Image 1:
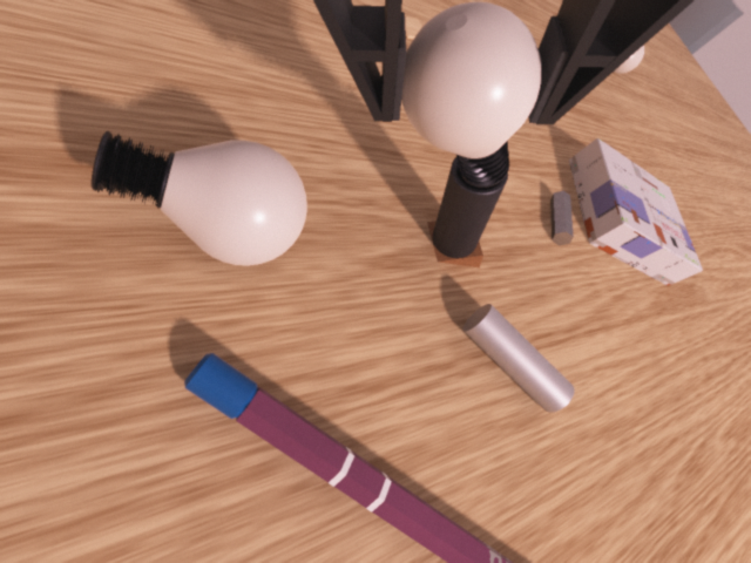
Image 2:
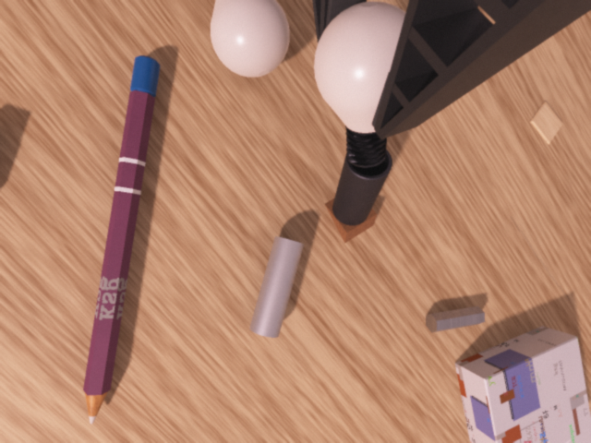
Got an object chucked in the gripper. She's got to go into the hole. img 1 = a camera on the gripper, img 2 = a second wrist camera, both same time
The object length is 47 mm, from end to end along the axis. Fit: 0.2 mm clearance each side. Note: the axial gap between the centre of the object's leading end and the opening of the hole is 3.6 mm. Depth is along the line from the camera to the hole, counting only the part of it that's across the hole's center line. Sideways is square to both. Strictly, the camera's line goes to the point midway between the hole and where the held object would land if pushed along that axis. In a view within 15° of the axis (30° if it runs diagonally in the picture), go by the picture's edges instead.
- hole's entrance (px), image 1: (479, 170)
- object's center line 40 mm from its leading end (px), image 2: (368, 35)
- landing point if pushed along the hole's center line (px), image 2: (364, 162)
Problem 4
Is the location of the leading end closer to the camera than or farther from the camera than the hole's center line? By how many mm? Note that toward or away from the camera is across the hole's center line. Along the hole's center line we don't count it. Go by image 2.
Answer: closer, 2.0 mm
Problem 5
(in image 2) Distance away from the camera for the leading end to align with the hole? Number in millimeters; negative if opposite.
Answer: +2.0
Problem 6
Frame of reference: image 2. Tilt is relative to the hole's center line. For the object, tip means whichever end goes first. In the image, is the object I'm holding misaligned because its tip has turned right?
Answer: Yes
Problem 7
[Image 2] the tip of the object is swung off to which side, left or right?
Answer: right
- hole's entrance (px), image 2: (369, 159)
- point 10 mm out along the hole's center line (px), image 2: (375, 141)
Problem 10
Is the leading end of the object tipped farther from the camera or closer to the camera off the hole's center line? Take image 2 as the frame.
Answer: closer
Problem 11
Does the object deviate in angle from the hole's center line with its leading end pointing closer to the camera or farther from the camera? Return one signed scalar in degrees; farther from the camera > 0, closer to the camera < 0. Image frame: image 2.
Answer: -15
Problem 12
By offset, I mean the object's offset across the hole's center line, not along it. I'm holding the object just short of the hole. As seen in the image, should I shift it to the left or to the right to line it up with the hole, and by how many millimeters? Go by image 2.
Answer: To the right, 1.4 mm
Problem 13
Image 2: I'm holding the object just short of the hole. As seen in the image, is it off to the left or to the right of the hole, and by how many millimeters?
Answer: To the left, 1.4 mm
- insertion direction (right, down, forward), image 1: [-0.03, 0.42, 0.91]
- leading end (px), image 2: (366, 156)
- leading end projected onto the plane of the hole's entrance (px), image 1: (482, 176)
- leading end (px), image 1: (485, 168)
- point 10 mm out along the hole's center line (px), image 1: (488, 146)
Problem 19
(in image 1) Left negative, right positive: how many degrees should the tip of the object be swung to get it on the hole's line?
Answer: -19°
